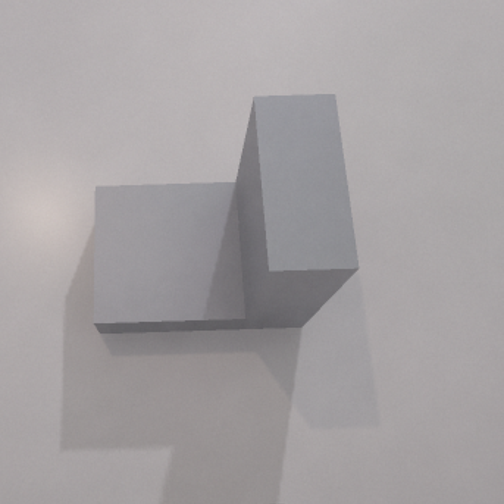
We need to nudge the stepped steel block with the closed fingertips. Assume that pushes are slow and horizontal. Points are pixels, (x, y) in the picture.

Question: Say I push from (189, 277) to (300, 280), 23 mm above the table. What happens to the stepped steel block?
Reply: It slides, and turns counterclockwise by about 35° (seen from above).
